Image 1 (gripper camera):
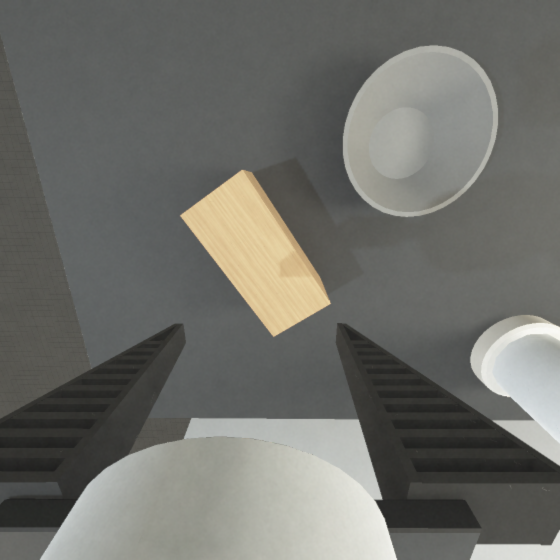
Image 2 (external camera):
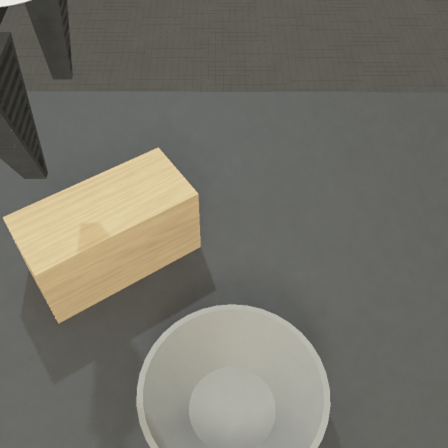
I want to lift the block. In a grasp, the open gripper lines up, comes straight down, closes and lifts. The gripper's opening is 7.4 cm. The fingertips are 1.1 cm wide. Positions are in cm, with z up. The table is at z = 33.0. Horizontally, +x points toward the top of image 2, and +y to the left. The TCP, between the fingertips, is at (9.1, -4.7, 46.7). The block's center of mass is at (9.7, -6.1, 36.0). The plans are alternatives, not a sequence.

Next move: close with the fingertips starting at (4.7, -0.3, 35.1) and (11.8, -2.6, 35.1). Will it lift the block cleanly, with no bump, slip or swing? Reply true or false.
false

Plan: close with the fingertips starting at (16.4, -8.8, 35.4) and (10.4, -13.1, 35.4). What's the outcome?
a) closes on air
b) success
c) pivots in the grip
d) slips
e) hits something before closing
b

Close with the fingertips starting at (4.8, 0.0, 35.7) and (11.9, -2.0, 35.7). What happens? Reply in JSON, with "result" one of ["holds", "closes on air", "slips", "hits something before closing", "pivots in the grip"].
{"result": "slips"}

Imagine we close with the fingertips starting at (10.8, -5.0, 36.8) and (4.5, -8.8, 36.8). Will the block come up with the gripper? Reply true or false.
false

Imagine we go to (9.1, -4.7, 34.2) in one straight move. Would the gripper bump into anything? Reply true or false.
true

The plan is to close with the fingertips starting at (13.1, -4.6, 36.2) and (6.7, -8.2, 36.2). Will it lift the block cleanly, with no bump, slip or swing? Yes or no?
Yes
